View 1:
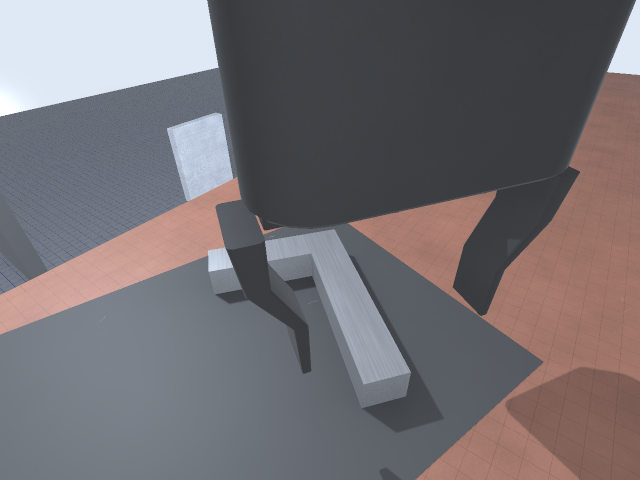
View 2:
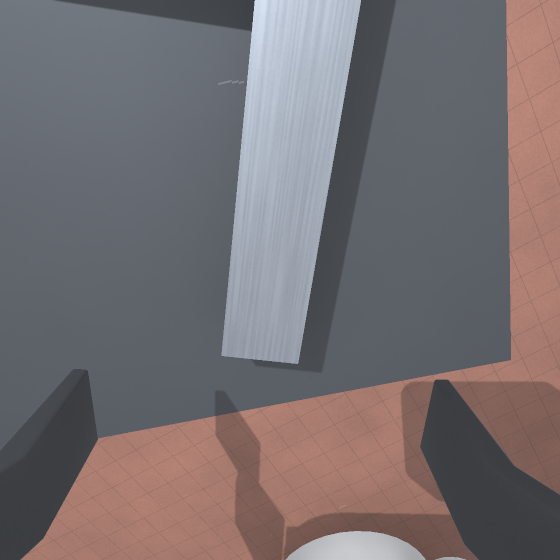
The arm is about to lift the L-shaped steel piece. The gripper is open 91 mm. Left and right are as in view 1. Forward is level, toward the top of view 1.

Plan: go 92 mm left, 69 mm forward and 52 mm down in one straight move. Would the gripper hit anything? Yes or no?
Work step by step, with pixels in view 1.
Path of the gripper's tip: (390, 324) to (244, 300)
Height above the table: 60 mm to 8 mm
After 89 mm, a finger hits the L-shaped steel piece at (346, 299).
Answer: Yes
